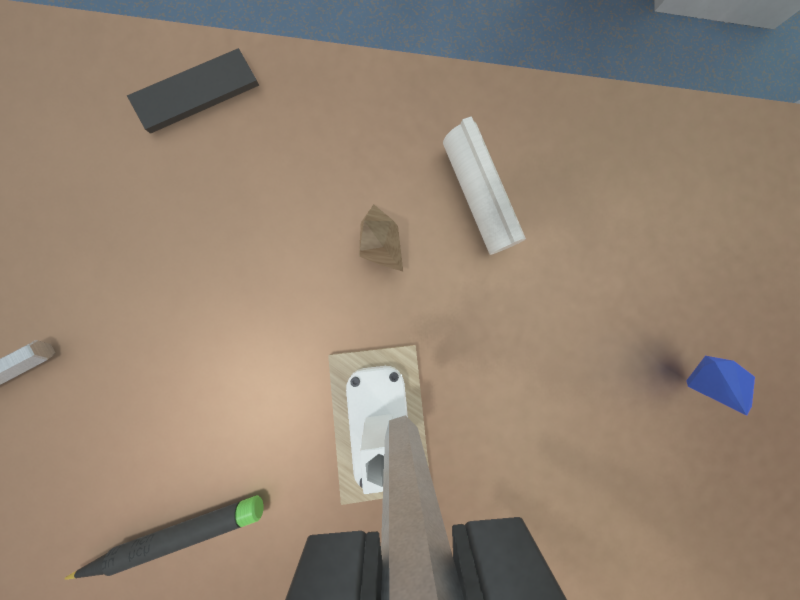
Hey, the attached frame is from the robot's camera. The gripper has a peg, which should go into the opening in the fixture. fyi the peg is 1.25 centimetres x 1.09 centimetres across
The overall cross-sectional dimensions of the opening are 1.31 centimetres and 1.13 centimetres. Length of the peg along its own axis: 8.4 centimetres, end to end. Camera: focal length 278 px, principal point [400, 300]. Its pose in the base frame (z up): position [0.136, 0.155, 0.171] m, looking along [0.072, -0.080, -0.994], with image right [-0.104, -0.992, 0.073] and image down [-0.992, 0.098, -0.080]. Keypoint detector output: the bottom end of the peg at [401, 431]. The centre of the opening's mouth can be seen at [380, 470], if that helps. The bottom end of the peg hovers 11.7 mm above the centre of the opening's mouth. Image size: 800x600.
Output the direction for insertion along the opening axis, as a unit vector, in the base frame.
[0.00, 0.00, -1.00]

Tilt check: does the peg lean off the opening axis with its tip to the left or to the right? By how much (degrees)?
2° right

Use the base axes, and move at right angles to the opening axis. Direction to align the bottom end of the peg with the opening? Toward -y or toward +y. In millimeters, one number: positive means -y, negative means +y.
-9.5

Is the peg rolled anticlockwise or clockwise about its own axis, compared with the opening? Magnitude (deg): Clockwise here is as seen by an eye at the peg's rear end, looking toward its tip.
20° clockwise
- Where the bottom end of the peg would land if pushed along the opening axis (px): [398, 420]

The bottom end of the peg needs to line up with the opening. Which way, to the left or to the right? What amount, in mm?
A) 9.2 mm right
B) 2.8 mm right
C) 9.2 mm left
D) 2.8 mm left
C

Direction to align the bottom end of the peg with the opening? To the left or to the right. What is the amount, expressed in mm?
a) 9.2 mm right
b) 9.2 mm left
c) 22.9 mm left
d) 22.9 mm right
b

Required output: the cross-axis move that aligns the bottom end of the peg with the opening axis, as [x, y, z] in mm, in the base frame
[-18.4, 9.5, 0.0]
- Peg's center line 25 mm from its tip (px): [405, 466]

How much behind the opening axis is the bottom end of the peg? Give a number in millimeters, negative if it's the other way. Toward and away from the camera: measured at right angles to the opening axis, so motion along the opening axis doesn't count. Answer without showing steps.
-18.5

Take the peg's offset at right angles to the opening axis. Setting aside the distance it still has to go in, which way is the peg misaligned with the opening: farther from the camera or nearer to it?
Nearer
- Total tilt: 2°
